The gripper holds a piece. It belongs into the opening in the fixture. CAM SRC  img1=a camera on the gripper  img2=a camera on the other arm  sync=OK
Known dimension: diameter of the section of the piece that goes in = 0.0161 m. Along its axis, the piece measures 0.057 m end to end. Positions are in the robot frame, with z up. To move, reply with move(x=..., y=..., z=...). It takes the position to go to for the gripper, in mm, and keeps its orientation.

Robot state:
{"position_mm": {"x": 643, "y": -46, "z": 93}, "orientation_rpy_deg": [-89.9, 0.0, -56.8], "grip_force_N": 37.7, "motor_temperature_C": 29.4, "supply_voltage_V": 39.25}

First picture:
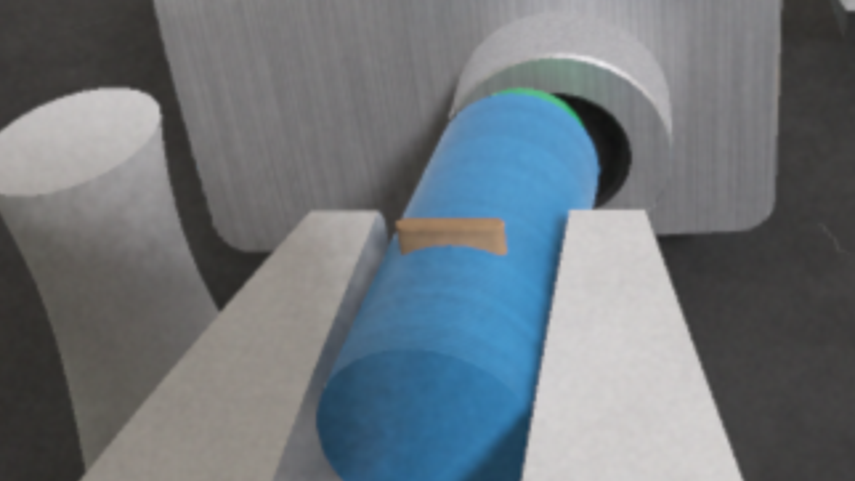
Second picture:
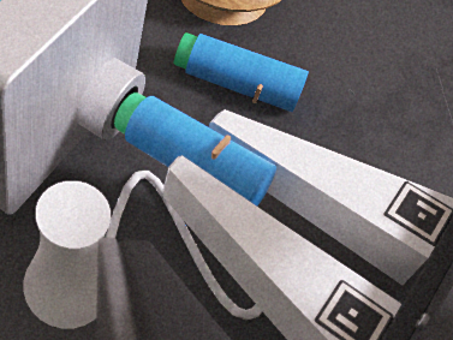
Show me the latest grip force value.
37.7 N
